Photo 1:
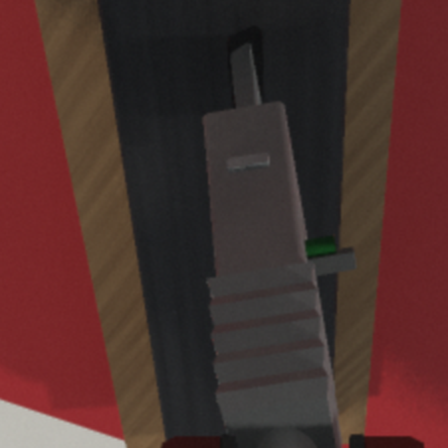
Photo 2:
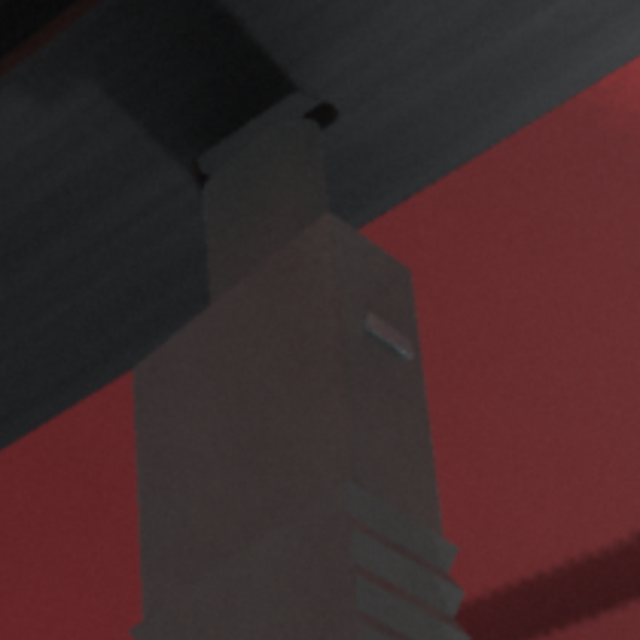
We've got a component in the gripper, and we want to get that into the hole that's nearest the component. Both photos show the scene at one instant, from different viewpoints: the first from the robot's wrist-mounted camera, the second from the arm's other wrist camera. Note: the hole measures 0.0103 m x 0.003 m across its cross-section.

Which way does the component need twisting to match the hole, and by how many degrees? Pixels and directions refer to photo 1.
Clockwise, 7.5°
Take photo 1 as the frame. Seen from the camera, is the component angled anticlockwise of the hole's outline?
Yes
